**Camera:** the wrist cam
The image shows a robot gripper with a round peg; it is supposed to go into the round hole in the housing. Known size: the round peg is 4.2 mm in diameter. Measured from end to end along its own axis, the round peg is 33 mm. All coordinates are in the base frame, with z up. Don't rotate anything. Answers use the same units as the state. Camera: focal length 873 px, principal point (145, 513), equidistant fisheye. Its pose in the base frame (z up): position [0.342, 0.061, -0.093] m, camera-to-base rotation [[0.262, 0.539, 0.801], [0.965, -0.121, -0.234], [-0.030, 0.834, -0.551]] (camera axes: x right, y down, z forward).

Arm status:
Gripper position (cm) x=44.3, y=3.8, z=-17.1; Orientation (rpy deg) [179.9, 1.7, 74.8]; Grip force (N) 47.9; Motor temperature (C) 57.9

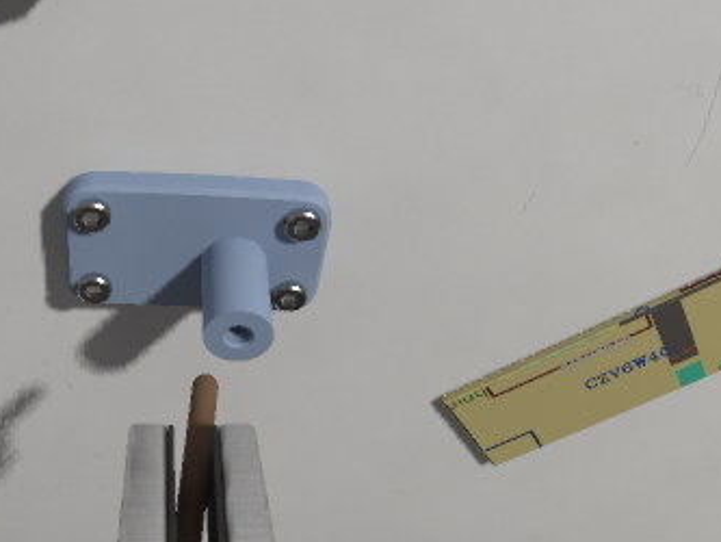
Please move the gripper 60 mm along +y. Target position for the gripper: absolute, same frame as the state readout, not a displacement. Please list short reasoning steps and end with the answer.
Now at x=44.3, y=3.8, z=-17.1
Move by x=0.0, y=6.0, z=0.0
x: 44.3 + 0.0 = 44.3
y: 3.8 + 6.0 = 9.8
z: -17.1 + 0.0 = -17.1
Final answer: x=44.3, y=9.8, z=-17.1

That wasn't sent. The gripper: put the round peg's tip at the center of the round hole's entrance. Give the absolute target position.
x=44.5, y=4.3, z=-18.1
